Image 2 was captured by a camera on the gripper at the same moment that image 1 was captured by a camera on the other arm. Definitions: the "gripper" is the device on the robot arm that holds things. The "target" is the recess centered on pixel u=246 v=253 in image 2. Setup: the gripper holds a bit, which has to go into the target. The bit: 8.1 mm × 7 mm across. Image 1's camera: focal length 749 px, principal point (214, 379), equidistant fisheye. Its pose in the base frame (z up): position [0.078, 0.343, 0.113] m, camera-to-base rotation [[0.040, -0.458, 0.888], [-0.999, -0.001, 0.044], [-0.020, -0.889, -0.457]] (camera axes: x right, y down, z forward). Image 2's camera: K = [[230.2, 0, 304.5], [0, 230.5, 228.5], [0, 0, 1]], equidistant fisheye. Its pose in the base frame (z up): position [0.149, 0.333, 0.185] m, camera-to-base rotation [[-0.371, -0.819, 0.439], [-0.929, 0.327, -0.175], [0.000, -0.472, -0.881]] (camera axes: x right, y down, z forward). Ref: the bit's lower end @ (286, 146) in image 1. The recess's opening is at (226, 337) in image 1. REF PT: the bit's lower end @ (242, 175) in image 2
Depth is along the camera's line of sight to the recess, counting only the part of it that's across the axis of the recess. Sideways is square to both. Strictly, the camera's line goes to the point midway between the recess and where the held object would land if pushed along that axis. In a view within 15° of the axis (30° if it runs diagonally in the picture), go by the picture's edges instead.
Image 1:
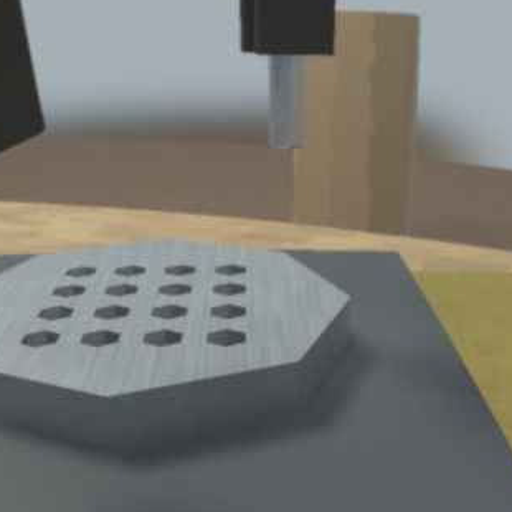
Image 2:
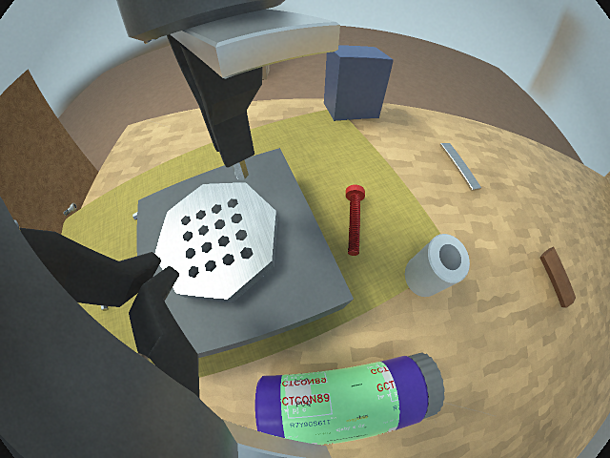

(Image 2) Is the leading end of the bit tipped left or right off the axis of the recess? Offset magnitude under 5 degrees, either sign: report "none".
none
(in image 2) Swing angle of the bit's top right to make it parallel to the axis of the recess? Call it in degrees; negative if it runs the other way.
0
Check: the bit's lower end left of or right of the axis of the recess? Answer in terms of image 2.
Right
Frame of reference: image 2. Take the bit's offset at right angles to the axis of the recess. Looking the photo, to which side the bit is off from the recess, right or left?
Right
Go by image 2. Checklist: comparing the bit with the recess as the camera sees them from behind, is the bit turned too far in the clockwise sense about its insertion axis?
No
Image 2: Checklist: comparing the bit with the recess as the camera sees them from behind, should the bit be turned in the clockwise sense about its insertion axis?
Yes
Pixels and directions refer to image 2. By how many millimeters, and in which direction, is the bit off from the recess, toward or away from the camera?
31.7 mm away from the camera
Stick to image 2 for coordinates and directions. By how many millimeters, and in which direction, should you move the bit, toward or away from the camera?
31.7 mm toward the camera
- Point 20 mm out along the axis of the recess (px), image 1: (225, 240)
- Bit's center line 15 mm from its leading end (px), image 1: (286, 80)
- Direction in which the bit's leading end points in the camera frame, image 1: [0.02, 0.89, 0.46]
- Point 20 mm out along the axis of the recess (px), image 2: (238, 239)
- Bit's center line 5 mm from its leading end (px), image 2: (240, 170)
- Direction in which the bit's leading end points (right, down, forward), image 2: [0.00, 0.47, 0.88]
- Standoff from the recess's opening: 32.4 mm
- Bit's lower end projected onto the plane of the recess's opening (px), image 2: (252, 206)
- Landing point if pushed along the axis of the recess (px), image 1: (284, 281)
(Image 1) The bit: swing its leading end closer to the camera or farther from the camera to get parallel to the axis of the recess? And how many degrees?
0 degrees
